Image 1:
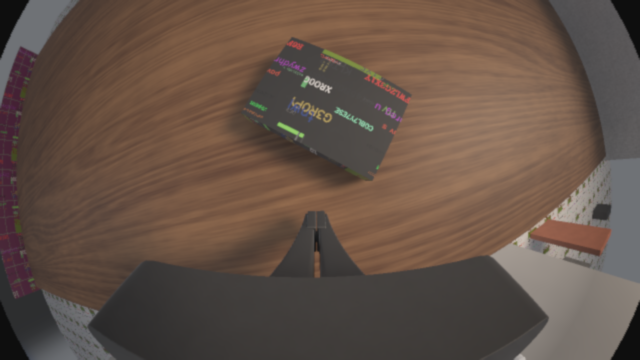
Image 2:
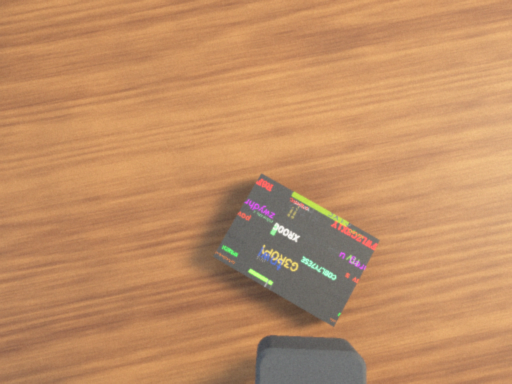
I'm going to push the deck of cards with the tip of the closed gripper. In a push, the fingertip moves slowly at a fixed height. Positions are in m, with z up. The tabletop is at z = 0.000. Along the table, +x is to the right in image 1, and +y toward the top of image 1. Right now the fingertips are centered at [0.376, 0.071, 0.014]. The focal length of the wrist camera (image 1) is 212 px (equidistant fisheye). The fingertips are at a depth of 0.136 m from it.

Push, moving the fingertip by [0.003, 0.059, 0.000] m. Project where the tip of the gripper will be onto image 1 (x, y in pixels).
[320, 131]

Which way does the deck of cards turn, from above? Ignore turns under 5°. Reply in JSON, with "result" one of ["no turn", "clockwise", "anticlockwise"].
{"result": "no turn"}

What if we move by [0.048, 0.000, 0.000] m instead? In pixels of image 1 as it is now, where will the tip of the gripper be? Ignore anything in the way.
[387, 220]
